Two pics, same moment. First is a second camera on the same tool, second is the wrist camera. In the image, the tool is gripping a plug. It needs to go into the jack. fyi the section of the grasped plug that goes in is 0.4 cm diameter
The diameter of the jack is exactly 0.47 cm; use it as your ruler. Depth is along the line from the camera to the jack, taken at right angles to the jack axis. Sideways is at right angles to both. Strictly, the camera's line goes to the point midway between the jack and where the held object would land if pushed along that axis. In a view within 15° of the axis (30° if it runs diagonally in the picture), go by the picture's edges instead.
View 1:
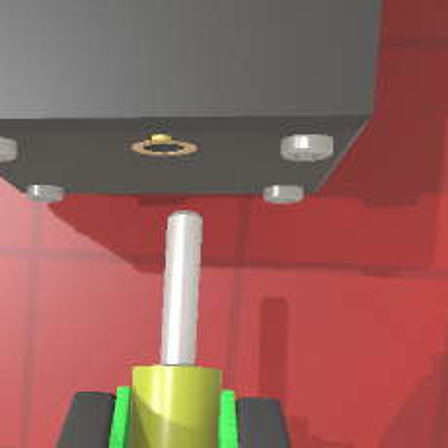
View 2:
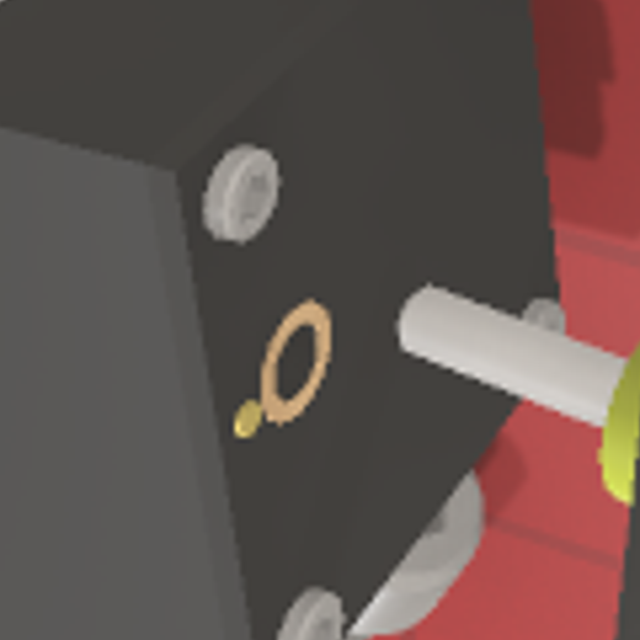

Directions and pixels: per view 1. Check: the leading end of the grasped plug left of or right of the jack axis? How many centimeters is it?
0.3 cm right
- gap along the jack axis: 0.7 cm
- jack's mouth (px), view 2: (296, 362)
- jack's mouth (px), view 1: (164, 147)
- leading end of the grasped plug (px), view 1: (185, 213)
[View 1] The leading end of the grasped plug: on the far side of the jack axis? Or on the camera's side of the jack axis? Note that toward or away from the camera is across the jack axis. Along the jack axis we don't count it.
far side
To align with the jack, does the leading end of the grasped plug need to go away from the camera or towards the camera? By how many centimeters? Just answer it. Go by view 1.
0.3 cm towards
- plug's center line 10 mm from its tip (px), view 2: (542, 365)
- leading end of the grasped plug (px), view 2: (412, 315)
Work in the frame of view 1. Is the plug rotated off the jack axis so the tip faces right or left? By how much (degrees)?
0 degrees
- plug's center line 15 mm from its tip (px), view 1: (178, 343)
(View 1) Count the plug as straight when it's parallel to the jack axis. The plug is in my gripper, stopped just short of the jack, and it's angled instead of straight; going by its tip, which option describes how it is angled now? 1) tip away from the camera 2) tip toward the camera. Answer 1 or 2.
1
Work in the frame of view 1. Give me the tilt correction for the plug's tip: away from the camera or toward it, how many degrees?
Toward the camera, 7°
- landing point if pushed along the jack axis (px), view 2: (324, 292)
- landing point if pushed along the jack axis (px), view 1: (187, 154)
